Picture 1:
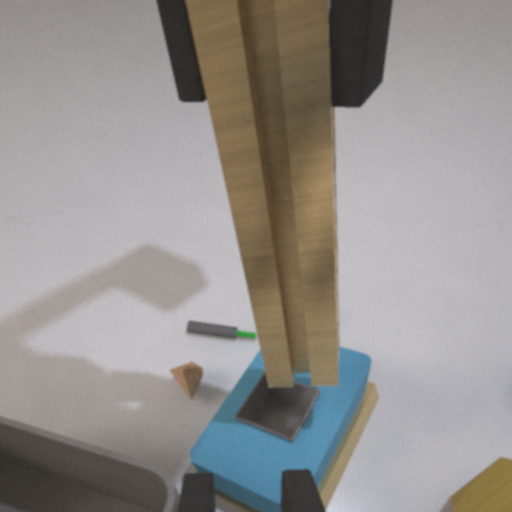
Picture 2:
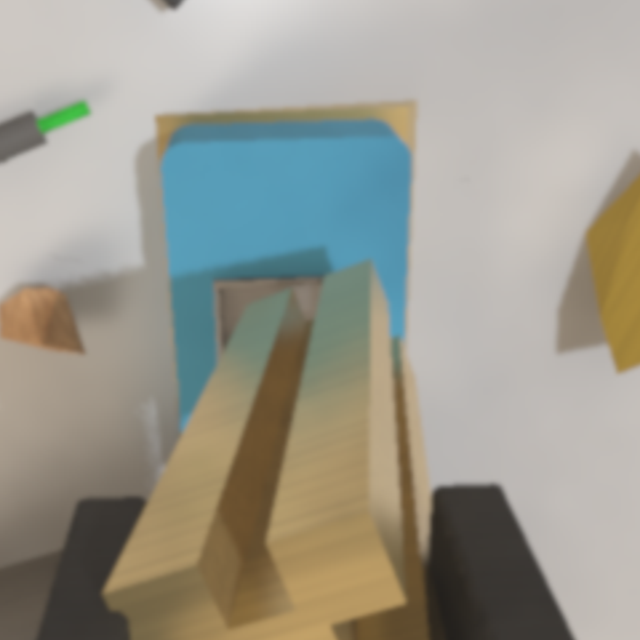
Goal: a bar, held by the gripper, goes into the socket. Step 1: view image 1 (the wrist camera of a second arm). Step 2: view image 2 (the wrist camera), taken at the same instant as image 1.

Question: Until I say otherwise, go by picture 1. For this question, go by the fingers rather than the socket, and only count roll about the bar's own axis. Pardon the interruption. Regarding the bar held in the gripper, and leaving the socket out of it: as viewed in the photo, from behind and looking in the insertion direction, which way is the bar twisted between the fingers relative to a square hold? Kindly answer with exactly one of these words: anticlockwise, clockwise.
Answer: anticlockwise
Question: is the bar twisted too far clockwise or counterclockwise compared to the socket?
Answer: counterclockwise
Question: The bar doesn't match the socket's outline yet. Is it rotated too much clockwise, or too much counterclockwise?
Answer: It's rotated too much counterclockwise.
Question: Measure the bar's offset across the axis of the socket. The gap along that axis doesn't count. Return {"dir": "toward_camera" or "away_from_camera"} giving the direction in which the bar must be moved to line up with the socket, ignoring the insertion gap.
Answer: {"dir": "toward_camera"}
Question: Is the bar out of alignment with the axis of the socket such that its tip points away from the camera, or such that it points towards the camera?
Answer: Towards
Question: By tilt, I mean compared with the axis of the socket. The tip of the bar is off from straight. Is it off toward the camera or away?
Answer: toward
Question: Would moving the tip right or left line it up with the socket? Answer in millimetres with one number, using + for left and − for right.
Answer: 14.5
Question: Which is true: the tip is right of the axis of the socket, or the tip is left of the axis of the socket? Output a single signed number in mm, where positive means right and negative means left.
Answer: 14.5
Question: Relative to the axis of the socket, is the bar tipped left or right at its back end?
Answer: Left
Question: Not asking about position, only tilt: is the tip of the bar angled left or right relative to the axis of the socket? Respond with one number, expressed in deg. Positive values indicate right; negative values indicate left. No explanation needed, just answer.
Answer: 3.7
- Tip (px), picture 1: (305, 363)
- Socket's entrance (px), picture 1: (277, 403)
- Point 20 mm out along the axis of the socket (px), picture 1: (274, 378)
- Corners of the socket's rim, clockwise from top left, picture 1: (265, 373), (317, 391), (291, 437), (237, 415)
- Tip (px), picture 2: (332, 341)
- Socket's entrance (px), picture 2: (280, 341)
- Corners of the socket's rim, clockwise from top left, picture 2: (218, 287), (339, 283), (338, 392), (224, 395)
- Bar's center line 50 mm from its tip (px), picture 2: (320, 422)
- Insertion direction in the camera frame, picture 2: [-0.03, -0.44, 0.90]
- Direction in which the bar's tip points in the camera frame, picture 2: [0.10, -0.35, 0.93]
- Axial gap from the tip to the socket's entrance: 24.7 mm
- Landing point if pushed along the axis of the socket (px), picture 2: (323, 303)
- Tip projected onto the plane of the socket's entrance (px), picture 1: (305, 396)
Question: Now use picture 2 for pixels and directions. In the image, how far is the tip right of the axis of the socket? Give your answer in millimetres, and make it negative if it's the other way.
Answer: 12.4
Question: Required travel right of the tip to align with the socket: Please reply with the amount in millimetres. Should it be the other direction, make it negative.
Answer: -12.4
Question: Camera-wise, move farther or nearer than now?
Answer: Farther
